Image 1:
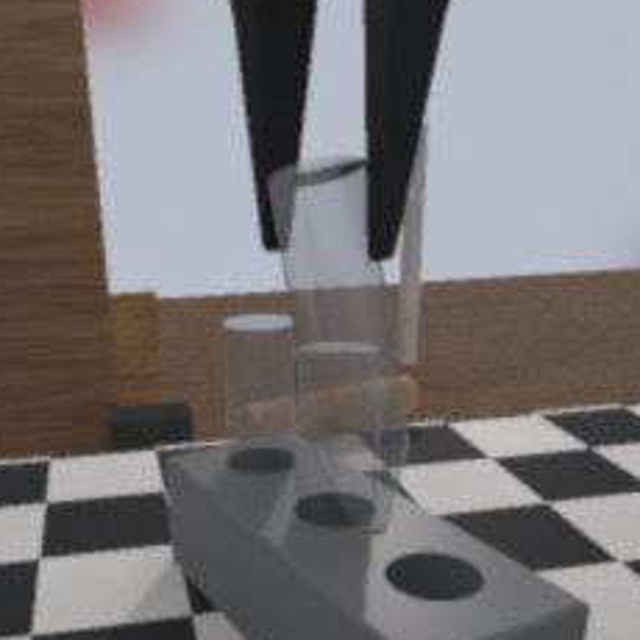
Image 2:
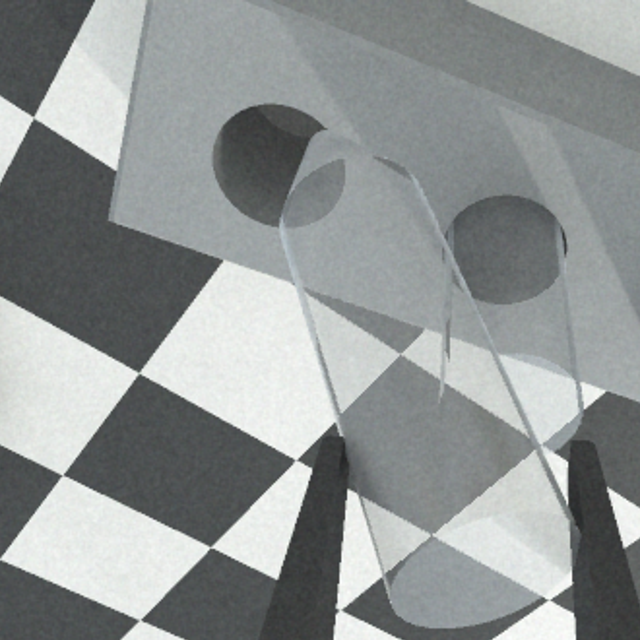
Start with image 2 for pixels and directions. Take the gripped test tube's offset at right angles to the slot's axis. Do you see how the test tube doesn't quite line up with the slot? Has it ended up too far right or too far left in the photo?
It's ended up too far right.
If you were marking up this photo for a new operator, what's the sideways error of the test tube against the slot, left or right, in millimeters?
Right, 6.0 mm
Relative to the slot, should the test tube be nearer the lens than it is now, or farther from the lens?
Farther
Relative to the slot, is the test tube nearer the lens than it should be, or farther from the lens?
Nearer
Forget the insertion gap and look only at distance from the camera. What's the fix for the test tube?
Move it away from the camera.
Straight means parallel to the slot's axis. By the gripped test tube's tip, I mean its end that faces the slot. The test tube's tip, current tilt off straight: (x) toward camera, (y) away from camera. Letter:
x
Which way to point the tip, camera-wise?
Away from the camera.
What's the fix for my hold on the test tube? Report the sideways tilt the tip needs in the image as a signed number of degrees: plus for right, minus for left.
20°
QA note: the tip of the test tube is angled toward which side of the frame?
Left
